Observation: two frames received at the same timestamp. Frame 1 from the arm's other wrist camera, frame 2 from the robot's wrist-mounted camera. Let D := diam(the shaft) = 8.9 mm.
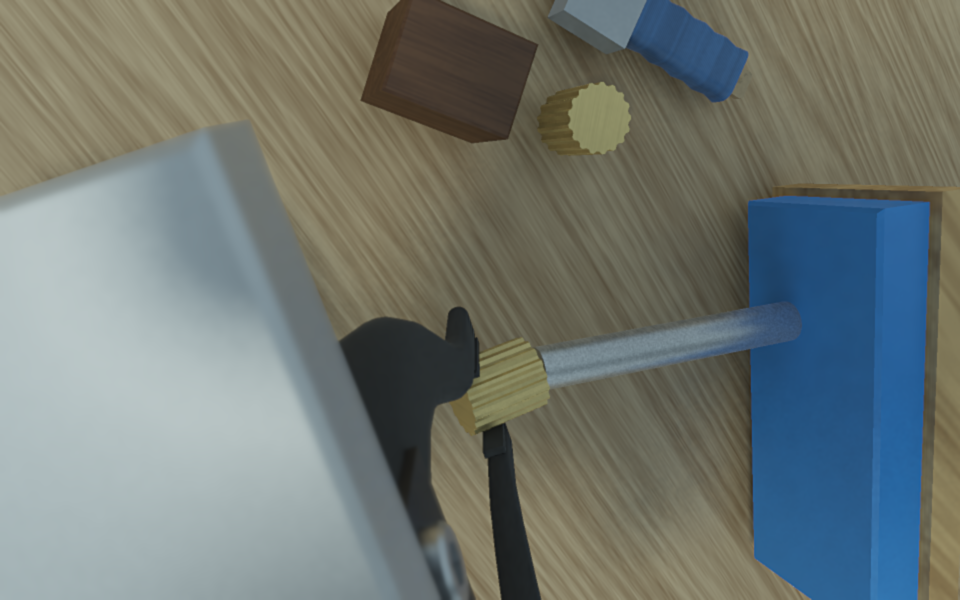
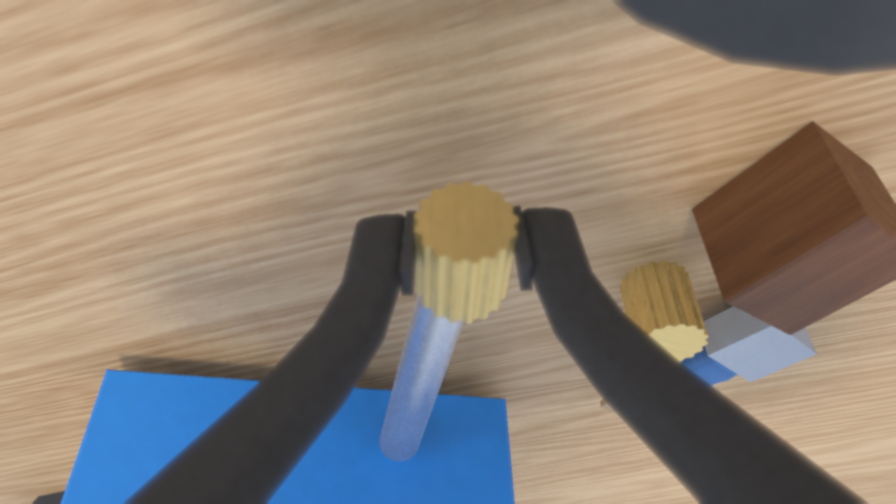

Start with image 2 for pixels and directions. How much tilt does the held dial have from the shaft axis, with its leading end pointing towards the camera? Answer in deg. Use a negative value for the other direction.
-7

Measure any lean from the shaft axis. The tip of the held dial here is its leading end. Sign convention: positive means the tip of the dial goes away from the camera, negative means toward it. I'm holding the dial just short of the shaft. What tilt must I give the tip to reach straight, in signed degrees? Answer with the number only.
-7

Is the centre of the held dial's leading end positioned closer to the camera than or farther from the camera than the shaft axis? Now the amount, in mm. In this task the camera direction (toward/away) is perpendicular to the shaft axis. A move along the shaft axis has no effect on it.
3 mm closer

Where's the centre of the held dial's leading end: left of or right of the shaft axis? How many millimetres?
2 mm right

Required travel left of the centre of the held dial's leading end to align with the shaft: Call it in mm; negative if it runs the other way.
2

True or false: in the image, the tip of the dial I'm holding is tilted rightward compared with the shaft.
True

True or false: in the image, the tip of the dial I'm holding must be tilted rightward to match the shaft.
False

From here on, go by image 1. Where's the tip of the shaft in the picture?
[537, 369]

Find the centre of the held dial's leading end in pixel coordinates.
[530, 371]

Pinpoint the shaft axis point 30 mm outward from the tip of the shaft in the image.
[391, 397]

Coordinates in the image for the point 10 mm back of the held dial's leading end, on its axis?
[485, 389]

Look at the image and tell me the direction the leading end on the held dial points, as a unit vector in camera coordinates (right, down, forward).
[0.88, -0.32, 0.34]

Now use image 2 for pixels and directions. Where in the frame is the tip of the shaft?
[450, 276]

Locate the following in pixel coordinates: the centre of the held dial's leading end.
[461, 283]

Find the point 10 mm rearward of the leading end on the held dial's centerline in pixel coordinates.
[464, 245]

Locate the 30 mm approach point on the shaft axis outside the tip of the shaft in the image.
[495, 132]

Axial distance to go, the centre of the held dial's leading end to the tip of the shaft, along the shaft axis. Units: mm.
3 mm

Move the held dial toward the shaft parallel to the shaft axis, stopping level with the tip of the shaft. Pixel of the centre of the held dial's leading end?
[457, 294]

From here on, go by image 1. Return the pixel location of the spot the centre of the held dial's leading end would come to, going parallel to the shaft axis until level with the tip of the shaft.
[544, 368]
